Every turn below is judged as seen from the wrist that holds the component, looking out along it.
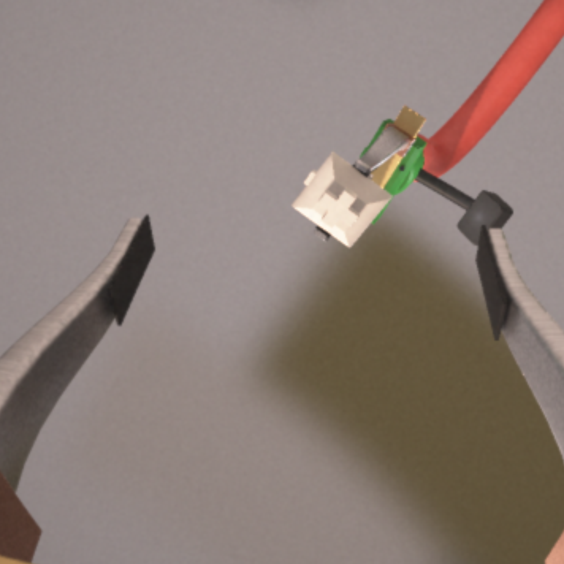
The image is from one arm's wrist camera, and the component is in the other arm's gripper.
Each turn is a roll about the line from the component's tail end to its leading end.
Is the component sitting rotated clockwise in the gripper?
No
